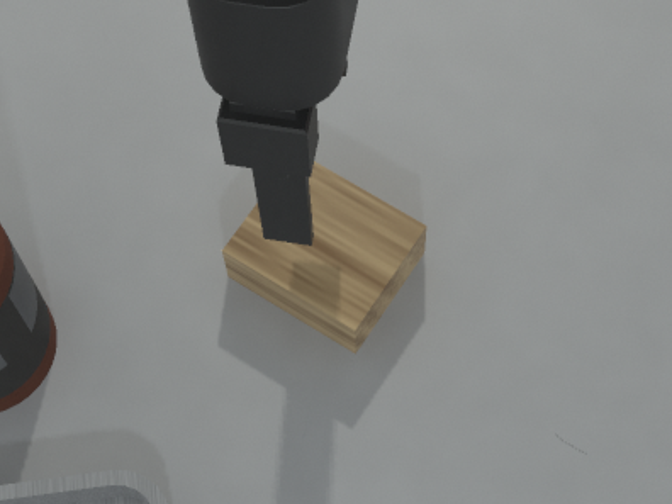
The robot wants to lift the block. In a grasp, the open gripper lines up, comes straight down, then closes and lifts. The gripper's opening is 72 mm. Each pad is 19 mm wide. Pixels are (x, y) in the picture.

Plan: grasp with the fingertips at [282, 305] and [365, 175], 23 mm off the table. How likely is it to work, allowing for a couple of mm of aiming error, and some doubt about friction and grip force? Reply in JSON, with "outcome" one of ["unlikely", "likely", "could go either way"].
{"outcome": "likely"}
